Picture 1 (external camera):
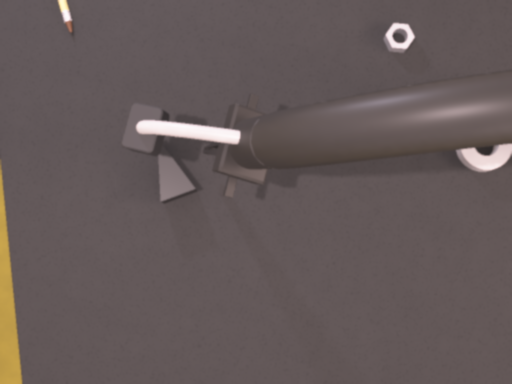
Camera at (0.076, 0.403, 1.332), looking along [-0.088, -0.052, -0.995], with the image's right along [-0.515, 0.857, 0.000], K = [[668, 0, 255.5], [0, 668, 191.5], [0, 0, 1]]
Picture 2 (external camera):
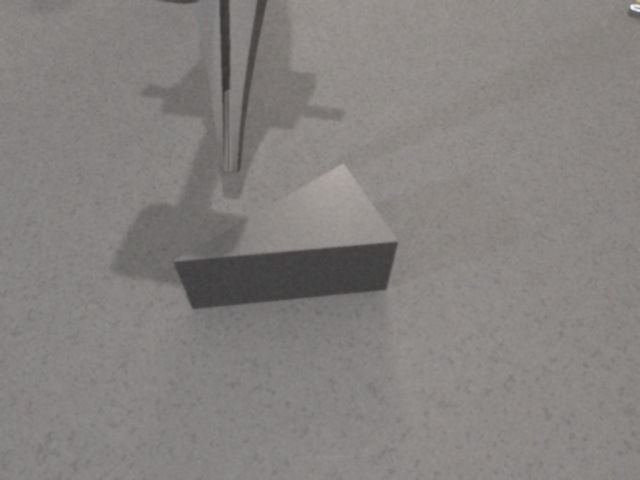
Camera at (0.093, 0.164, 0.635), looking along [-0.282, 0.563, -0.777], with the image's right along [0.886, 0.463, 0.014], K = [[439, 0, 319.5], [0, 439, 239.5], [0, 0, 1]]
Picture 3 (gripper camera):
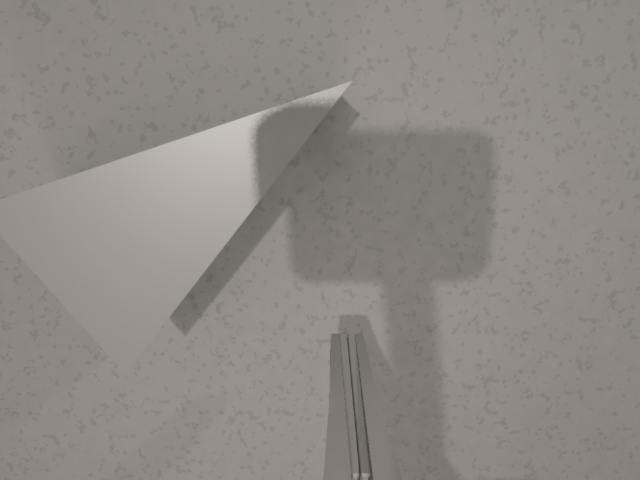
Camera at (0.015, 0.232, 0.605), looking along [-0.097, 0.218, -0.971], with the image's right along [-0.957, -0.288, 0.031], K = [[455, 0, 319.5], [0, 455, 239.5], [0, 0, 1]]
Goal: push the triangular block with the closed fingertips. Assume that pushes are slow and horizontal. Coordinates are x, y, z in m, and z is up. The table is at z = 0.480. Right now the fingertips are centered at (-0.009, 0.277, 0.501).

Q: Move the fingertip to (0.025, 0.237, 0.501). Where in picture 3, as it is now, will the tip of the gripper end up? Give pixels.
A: (253, 136)

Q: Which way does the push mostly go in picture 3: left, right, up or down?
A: up

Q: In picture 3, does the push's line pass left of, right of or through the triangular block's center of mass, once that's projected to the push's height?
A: Right of it

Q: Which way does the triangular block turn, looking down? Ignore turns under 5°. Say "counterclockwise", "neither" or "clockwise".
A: counterclockwise
